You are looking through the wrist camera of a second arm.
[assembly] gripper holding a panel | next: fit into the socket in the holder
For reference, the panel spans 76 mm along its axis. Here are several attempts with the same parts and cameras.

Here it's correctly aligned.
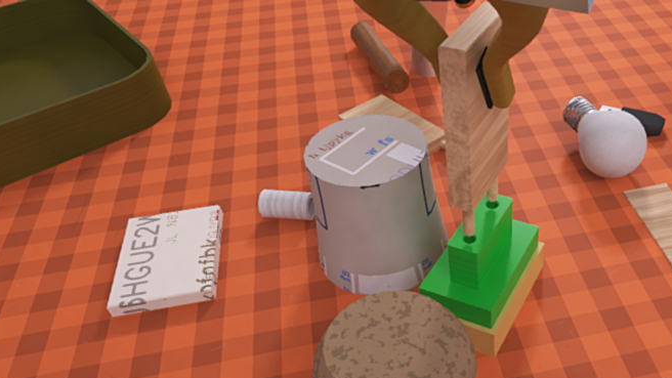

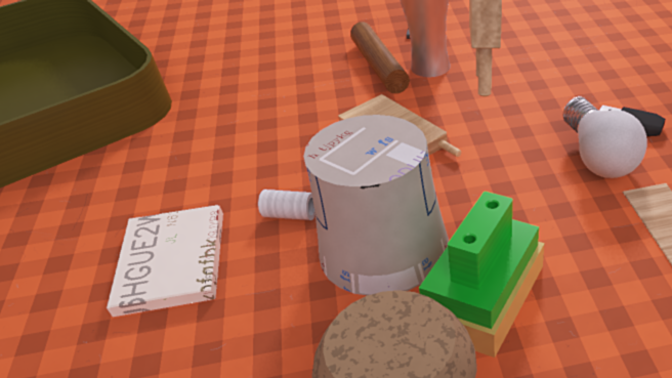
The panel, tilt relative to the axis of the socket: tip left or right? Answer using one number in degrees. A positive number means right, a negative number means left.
-2

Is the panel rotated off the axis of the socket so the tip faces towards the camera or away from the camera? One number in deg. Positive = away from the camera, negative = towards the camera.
-14

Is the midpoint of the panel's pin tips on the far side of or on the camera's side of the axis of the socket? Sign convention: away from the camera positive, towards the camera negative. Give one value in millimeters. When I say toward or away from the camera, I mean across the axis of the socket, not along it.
6.9

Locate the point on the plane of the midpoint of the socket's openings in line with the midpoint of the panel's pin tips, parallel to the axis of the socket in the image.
(485, 209)

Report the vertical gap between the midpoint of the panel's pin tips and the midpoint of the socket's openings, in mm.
54.3

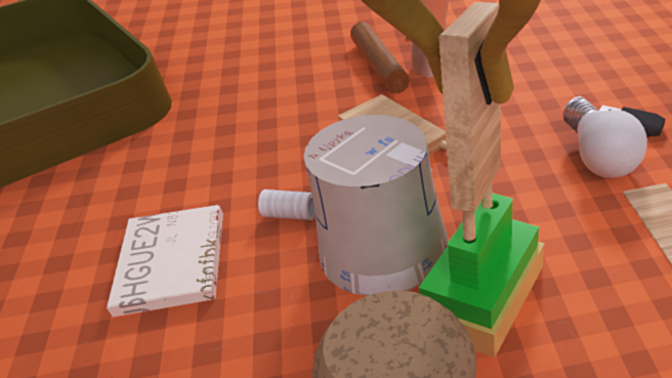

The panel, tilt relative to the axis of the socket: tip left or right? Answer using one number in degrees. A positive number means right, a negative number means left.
0

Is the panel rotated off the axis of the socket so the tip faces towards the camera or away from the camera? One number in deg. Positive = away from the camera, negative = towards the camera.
-7

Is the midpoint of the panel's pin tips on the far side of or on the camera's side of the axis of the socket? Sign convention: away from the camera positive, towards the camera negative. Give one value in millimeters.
-3.9

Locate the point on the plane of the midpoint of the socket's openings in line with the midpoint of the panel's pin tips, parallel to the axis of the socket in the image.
(478, 227)

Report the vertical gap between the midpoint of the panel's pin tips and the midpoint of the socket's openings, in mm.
3.0

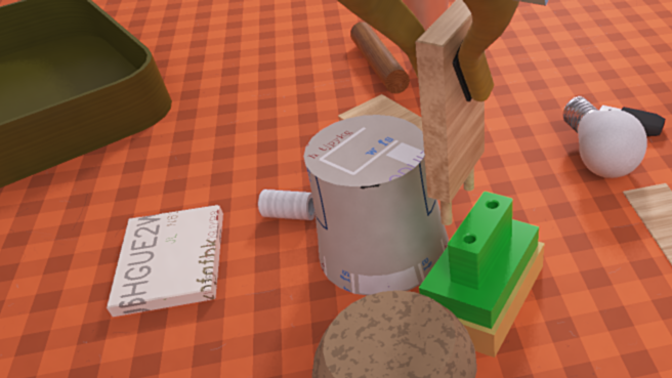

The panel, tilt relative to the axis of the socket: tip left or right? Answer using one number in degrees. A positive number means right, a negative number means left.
-1

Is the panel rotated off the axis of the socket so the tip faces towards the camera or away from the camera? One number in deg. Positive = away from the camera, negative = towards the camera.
2

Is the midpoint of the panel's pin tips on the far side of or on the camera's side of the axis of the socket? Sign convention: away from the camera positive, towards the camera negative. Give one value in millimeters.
6.9

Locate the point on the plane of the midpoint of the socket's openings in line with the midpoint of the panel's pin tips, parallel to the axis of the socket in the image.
(458, 210)

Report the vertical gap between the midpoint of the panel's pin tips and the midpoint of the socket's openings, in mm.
2.6

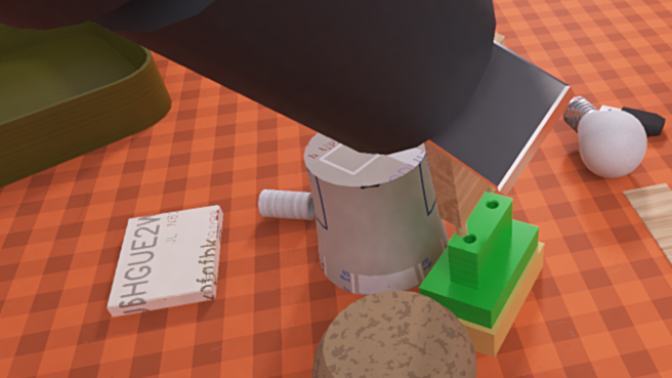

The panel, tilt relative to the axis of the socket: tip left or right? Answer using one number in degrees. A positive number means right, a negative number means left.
2

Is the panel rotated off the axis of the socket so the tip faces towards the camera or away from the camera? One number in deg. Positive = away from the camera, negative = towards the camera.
19

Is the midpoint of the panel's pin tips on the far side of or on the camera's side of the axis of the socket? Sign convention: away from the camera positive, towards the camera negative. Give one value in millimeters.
-1.2

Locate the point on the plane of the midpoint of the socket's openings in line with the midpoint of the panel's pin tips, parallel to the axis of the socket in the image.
(476, 222)

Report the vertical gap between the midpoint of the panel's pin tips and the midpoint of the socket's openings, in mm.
6.4
